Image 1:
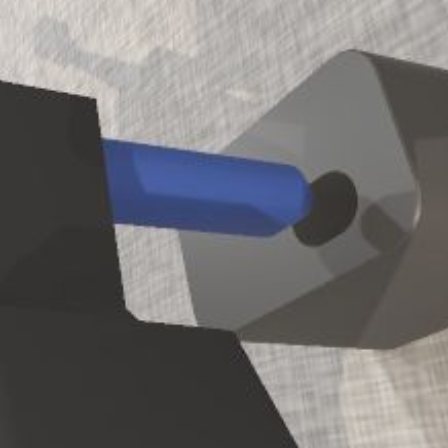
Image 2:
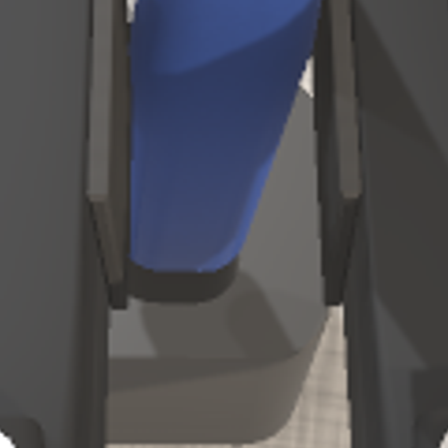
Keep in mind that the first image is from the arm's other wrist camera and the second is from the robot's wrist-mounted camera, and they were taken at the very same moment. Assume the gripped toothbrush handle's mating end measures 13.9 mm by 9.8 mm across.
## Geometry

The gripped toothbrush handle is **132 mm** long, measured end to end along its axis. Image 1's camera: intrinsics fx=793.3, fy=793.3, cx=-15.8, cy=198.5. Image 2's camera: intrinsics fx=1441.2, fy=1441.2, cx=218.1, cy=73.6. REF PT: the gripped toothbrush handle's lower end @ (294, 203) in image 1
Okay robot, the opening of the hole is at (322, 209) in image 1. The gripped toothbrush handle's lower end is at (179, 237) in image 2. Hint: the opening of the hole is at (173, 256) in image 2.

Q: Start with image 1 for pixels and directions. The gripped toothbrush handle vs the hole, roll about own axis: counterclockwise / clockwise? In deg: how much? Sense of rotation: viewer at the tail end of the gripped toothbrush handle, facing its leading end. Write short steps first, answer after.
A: Across its leading end, its midline runs from (288, 187) to (299, 220)
Matched to the hole, that would run from (289, 187) to (299, 220)
So it's rolled about 1° counterclockwise
Answer: counterclockwise, 1°
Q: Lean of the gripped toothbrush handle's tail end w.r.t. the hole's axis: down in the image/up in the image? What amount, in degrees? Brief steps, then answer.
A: Leading end at (294, 203)
30 mm back along its center line: (138, 185)
If it were straight, that would be at (131, 182)
The difference has a component of 2.1 px down in the image
At about 6.78 px/mm, that's 2.1 / 6.78 = 0.3 mm
Its tail end leans asin(0.3 / 30) = 1° that way, so its leading end points up in the image
Answer: down, 1°
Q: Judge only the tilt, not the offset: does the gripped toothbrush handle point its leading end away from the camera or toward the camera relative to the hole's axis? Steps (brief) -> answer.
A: Leading end at (294, 203)
30 mm back along its center line: (138, 185)
If it were straight, that would be at (131, 182)
The difference has a component of 6.4 px toward the camera
At about 3.46 px/mm, that's 6.4 / 3.46 = 1.8 mm
Its tail end leans asin(1.8 / 30) = 3° that way, so its leading end points away from the camera
Answer: away
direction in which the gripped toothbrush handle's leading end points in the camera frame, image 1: [0.91, 0.09, 0.39]
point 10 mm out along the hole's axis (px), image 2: (175, 225)
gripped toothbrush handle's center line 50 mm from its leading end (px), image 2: (220, 43)
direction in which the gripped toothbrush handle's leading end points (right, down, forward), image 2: [-0.09, 0.40, 0.91]
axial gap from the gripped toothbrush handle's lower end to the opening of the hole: 6.3 mm
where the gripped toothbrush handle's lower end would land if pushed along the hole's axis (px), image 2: (178, 256)
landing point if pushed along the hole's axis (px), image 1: (325, 208)
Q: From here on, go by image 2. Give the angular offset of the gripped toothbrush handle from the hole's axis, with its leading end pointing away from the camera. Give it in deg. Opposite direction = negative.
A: 2
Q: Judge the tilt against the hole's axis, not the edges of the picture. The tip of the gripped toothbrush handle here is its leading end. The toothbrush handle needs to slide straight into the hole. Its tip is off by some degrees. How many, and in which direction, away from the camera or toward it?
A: 2 degrees, away from the camera.
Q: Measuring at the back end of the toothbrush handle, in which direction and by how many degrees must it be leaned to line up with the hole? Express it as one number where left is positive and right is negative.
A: +3°
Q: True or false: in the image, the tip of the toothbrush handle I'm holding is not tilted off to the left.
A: False
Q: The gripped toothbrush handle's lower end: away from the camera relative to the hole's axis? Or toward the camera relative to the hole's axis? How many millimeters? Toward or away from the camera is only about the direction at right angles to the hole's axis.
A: 0.0 mm
